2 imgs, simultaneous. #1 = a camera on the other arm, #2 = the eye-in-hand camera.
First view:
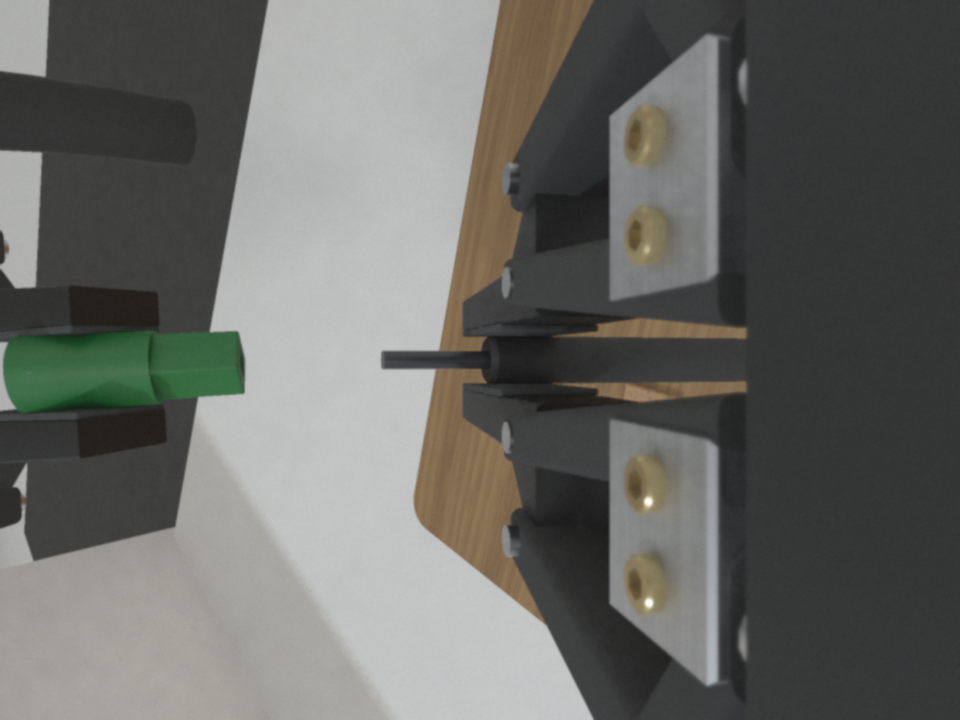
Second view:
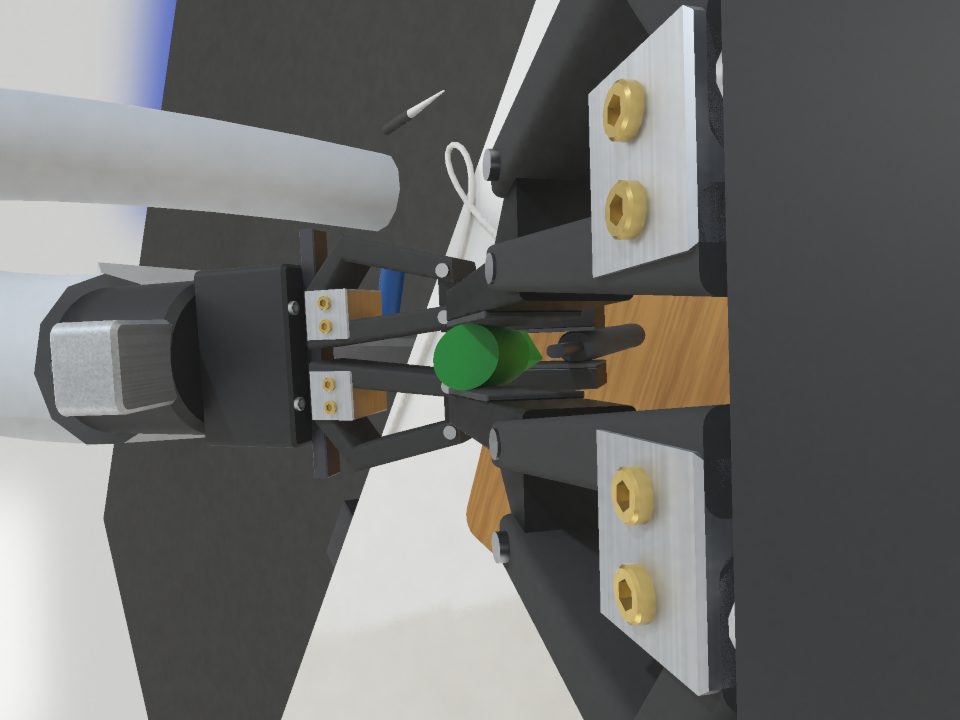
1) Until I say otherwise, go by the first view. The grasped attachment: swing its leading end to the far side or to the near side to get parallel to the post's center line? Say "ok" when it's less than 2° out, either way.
far side
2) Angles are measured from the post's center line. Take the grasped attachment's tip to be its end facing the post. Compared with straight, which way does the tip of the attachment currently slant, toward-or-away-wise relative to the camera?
Toward the camera
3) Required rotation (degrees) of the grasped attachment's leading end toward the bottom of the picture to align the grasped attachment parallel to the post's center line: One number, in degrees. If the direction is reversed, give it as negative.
3
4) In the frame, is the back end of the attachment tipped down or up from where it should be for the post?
down
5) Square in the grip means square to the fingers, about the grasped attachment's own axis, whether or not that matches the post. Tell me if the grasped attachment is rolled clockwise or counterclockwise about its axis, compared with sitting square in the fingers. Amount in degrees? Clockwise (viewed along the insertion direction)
31° counterclockwise
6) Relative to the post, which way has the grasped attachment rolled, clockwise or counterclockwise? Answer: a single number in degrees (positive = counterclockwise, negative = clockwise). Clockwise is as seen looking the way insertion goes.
31
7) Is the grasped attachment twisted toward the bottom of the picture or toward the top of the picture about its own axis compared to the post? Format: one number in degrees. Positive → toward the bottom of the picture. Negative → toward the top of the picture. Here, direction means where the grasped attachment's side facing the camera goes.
-31
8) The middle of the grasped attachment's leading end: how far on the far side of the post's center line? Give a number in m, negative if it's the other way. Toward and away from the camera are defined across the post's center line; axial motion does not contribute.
-0.0018
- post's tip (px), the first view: (382, 360)
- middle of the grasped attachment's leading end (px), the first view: (242, 362)
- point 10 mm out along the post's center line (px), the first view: (330, 360)
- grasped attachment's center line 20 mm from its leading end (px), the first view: (123, 369)
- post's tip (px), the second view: (555, 351)
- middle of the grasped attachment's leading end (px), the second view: (518, 355)
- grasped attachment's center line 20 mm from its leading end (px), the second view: (491, 356)
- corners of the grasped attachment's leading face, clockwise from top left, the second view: (493, 352), (526, 330), (543, 358), (510, 380)
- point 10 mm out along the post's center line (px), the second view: (545, 353)
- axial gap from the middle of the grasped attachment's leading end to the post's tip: 0.0261 m
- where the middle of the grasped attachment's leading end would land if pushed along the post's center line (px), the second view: (549, 349)
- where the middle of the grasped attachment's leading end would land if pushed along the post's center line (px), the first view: (383, 362)
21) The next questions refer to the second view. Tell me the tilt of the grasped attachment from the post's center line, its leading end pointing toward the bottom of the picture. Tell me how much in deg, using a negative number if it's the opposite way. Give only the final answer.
3
